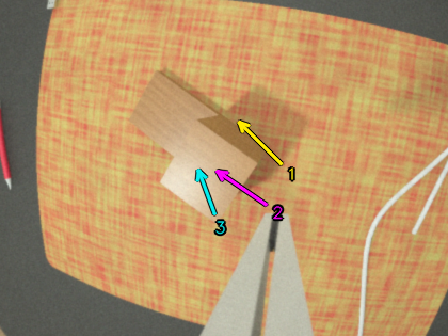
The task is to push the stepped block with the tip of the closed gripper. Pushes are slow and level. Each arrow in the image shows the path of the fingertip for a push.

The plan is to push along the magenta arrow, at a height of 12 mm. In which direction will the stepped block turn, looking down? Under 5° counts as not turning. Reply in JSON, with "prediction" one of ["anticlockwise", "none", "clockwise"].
{"prediction": "clockwise"}
